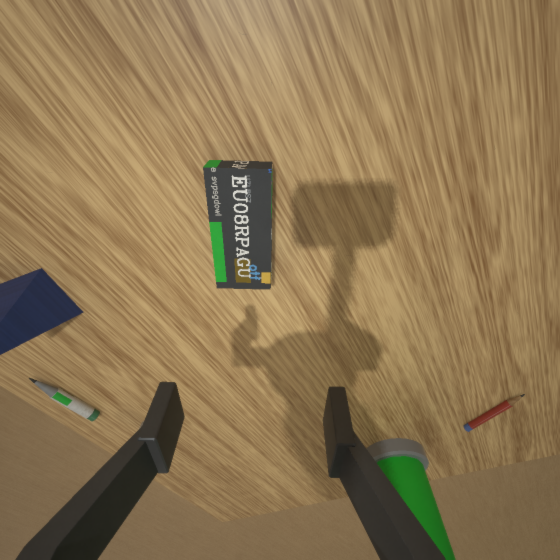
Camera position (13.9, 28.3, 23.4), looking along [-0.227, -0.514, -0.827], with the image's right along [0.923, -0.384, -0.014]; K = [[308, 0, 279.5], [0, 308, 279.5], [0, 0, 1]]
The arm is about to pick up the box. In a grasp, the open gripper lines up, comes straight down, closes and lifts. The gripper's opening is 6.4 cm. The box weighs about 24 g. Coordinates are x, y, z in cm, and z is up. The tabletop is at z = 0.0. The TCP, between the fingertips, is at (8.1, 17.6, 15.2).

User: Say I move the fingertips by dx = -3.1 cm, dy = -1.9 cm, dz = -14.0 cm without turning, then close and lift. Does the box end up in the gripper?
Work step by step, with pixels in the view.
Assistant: Open fingertips: (207, 278) and (281, 280)
Their height above the table: 1.2 cm
Way in: clear.
The fingers overlap it by 0.9 cm from their tips.
Width at the pads: 4.5 cm
Once gripped, the pads press on it head-on.
Weight: about 24 g
Center of mass: (242, 230), 4.5 cm horizontally from the middle of where it's gripped
The pads can hold that.
Answer: Yes

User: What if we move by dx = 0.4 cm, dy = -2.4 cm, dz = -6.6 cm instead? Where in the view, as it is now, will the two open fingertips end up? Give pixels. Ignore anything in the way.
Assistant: (234, 330) and (331, 333)

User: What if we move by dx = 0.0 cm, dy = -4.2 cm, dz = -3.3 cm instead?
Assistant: (235, 391) and (341, 393)

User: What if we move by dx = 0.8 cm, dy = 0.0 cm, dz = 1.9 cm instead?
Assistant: (184, 440) and (349, 444)

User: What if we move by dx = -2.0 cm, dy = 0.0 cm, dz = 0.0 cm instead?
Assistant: (143, 409) and (283, 413)
